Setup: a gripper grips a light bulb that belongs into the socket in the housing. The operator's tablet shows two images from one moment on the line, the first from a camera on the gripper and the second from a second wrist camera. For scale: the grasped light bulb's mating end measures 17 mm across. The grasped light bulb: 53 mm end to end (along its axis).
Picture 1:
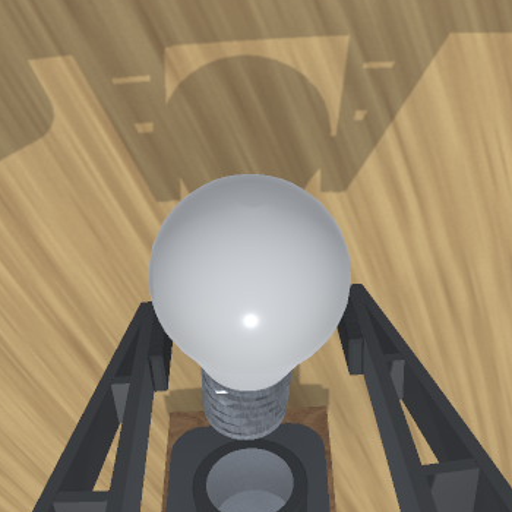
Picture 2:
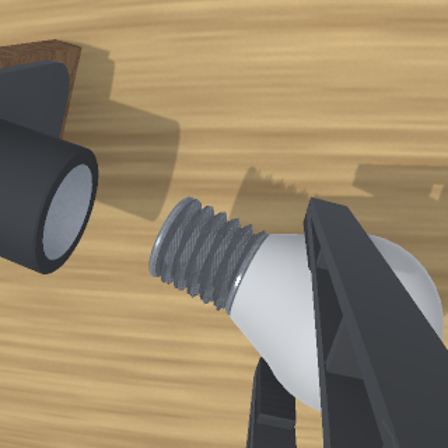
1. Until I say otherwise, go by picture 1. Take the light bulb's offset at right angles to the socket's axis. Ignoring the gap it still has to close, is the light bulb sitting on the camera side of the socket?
No
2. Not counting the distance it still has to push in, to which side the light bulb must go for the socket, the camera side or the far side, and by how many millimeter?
To the camera side, 6 mm.
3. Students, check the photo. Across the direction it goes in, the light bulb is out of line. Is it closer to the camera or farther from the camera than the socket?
Farther
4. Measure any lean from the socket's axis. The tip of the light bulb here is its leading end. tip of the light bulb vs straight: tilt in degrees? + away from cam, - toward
+5.0°
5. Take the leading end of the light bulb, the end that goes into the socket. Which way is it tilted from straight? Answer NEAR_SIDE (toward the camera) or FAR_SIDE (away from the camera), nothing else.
FAR_SIDE
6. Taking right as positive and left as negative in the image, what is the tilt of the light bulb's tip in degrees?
-4.3°
